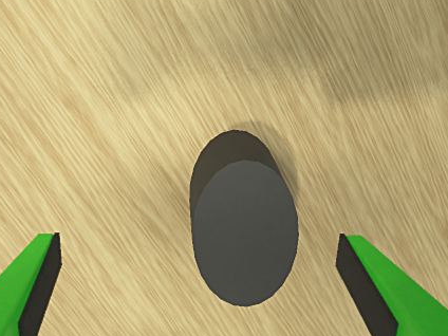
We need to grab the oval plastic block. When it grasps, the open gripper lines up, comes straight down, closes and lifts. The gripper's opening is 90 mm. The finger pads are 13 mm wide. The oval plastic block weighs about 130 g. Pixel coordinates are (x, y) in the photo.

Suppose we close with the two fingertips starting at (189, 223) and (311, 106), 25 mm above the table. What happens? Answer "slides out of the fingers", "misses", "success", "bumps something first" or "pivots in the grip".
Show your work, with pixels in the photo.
Way in: a finger hits the oval plastic block at (192, 239).
Answer: bumps something first
